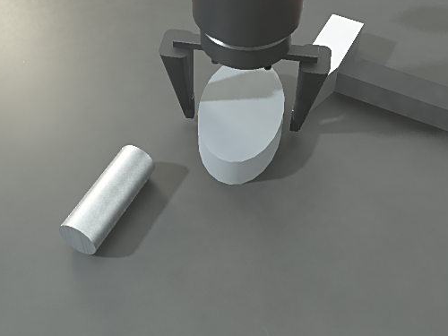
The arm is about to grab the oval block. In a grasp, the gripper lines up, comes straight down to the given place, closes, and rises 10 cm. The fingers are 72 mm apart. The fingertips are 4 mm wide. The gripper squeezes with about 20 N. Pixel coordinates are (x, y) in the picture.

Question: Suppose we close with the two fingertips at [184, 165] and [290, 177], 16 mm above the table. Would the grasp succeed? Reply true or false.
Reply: false
